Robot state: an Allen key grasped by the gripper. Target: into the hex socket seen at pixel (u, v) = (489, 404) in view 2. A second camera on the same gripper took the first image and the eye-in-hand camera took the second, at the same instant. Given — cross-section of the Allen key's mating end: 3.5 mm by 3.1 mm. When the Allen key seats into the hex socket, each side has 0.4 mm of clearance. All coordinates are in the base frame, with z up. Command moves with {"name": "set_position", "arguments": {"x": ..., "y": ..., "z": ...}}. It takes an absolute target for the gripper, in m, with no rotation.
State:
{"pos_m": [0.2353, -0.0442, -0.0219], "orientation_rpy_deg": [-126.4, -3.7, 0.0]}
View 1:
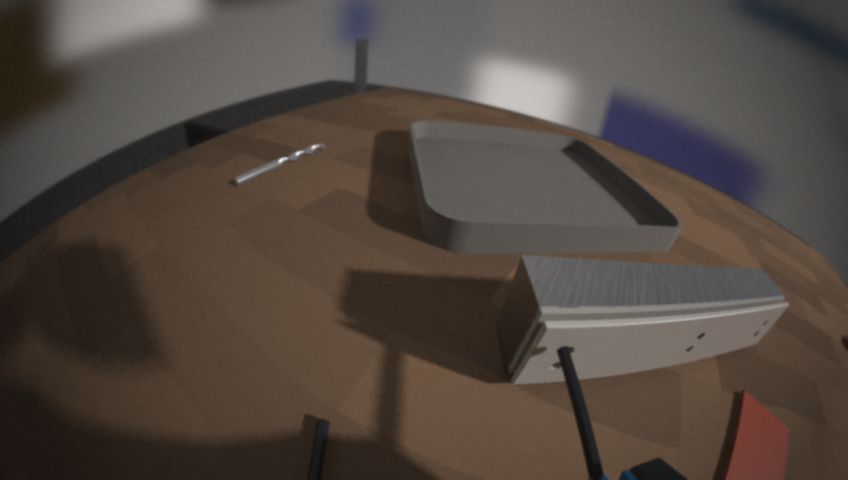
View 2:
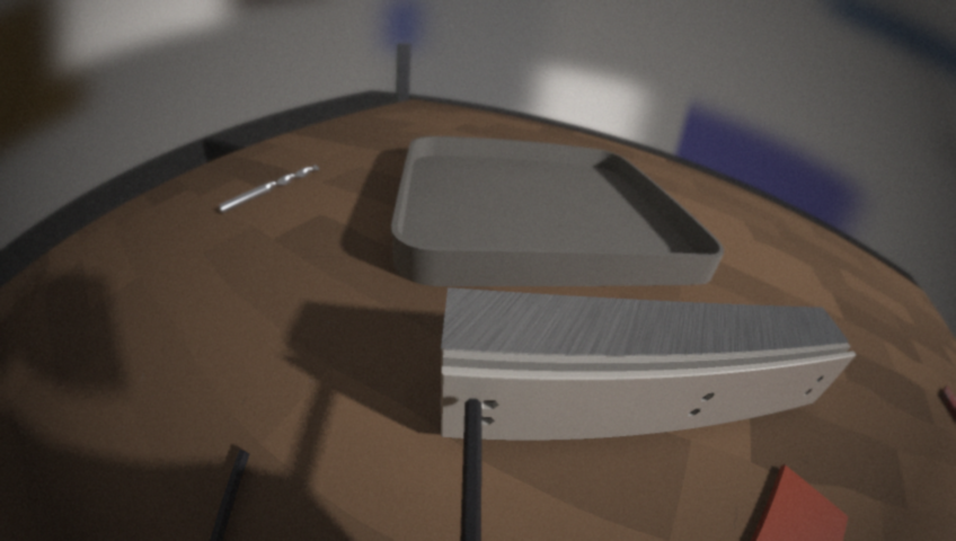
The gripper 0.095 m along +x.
{"name": "set_position", "arguments": {"x": 0.3303, "y": -0.0442, "z": -0.0219}}
